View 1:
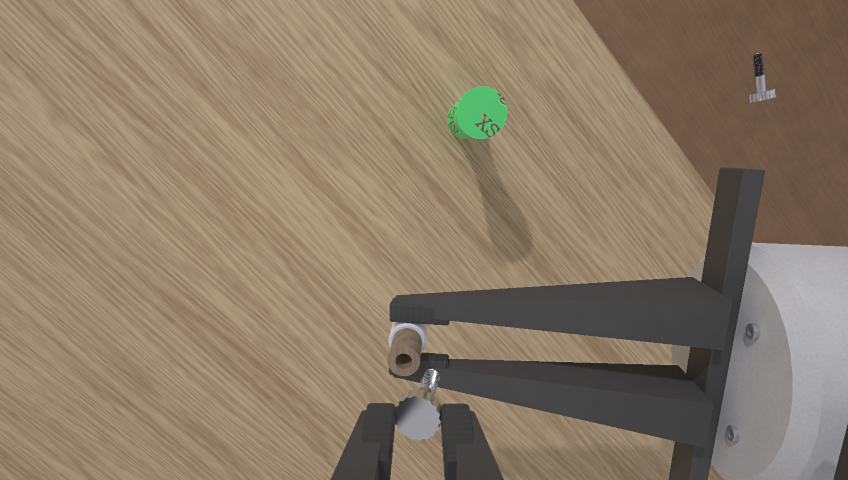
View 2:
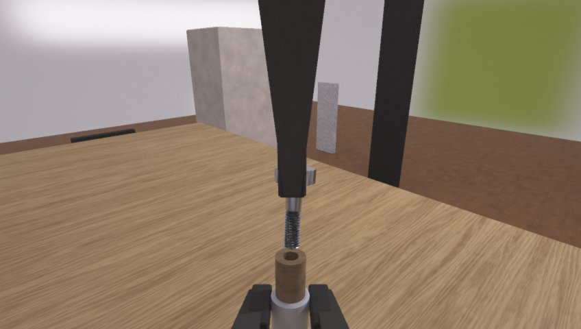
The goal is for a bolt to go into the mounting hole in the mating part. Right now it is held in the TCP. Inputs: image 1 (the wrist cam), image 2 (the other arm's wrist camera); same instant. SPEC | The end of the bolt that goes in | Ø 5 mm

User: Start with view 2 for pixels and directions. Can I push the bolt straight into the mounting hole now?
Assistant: Not yet. Swing the bolt's tail end 2° left and 8° to the near side, pivoting on its tip. Shift the bolt 9.3 mm to the far side. Then push it straight in.
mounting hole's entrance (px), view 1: [403, 361]
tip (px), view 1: [431, 376]
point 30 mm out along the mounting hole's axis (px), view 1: [393, 415]
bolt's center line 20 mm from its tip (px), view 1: [419, 410]
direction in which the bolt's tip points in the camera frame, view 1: [0.18, -0.16, 0.97]
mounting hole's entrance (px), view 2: [290, 256]
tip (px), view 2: [291, 246]
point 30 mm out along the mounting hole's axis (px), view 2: [291, 170]
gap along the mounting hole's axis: 9.2 mm
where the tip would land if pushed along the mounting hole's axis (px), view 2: [291, 272]
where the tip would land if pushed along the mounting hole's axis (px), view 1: [432, 362]
